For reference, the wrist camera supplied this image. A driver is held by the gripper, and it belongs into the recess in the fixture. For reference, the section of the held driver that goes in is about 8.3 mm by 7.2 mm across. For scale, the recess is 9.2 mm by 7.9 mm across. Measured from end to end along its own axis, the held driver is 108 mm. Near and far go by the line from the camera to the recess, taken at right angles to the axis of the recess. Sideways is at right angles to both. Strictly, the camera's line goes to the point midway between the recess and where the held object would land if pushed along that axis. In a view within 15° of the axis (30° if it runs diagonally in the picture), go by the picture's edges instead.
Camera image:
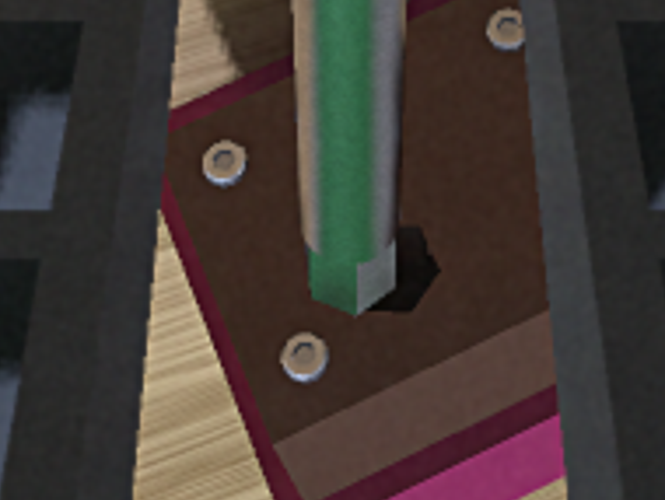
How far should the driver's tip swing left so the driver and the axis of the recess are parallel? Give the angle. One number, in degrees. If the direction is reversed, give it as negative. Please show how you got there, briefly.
Tip at [349, 272]
30 mm back along its center line: [349, 95]
If it were straight, that would be at [292, 130]
The difference has a component of 66.1 px right
At about 13.16 px/mm, that's 66.1 / 13.16 = 5.0 mm
Its back end leans asin(5.0 / 30) = 10° that way, so its tip points left
Answer: -10

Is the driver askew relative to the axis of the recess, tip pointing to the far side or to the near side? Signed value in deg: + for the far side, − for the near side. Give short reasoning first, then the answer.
If it were straight, the driver would be seen about 22° from end-on
It's seen about 25° from end-on
Its back end leans 25 - 22 = 3° to the far side, so its tip points to the near side
Answer: -3

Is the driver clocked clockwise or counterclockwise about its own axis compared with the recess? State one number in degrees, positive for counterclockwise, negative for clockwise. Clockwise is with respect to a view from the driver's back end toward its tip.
-15

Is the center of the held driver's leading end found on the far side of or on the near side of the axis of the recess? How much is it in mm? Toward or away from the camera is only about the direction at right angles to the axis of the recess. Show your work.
Tip at [349, 272], recess at [390, 267]
Gap along the axis ≈ 10.8 mm
Pushed straight in, it lands at [367, 315]
Its miss has a component of 35.1 px to the near side
Scale that way ≈ 10.91 px/mm
Offset = 35.1 / 10.91 = 3.2 mm
Answer: 3.2 mm to the near side
